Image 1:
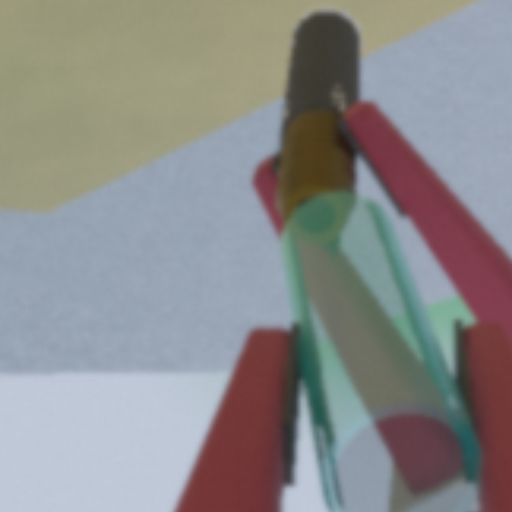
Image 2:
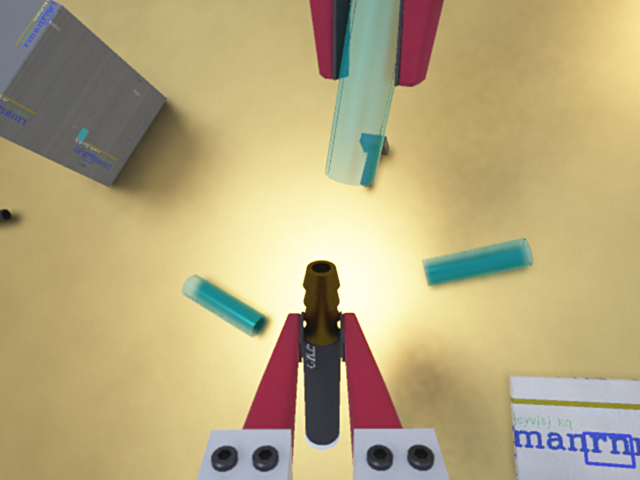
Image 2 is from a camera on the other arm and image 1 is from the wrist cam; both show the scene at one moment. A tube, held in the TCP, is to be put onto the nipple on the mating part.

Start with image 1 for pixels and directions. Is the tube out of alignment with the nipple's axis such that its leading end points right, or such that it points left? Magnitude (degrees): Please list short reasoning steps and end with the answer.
Leading end at (338, 245)
50 mm back along its center line: (395, 448)
If it were straight, that would be at (331, 487)
The difference has a component of 61.8 px right
At about 10.35 px/mm, that's 61.8 / 10.35 = 6.0 mm
Its tail end leans asin(6.0 / 50) = 7° that way, so its leading end points left
Answer: left, 7 deg
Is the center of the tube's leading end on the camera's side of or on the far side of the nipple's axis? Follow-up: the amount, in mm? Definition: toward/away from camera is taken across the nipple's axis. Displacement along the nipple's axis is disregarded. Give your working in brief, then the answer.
Image 1: leading end at (338, 245), nipple at (315, 215)
Image 2: leading end at (349, 176), nipple at (321, 267)
Let g be the gap along the axis, d the offset away from image 1's camera, and s the offset to the right in image 1
s ≈ 3.5 mm
In image 1 it looks 3.8 mm out along the axis: 0.45 g + 0.89 d - 0.02 s = 3.8
In image 2 it looks 27.3 mm out along the axis: 0.84 g - 0.43 d - 0.32 s = 27.3
Solving: g = 28.6 mm, d = -10.1 mm
Answer: camera's side, 10.1 mm
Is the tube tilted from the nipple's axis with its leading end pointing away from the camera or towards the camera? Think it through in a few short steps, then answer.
If it were straight, the tube would be seen about 28° from end-on
It's seen about 24° from end-on
Its tail end leans 28 - 24 = 4° towards the camera, so its leading end points away from the camera
Answer: away
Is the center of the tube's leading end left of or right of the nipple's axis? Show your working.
Leading end at (338, 245), nipple at (315, 215)
Gap along the axis ≈ 28.6 mm
Pushed straight on, it lands at (341, 156)
Its miss has a component of 23.1 px right
Scale that way ≈ 6.67 px/mm
Offset = 23.1 / 6.67 = 3.5 mm
Answer: right
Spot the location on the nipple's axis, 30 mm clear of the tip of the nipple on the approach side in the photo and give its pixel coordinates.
(308, 317)
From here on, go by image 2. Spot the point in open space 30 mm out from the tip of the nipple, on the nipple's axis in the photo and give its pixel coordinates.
(320, 179)
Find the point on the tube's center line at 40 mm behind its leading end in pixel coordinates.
(376, 31)
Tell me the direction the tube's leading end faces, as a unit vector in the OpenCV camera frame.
[-0.14, 0.87, 0.48]
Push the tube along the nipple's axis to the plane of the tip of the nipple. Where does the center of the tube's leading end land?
(347, 257)
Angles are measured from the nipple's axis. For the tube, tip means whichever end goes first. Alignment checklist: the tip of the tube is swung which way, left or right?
left
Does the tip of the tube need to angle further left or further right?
Further right
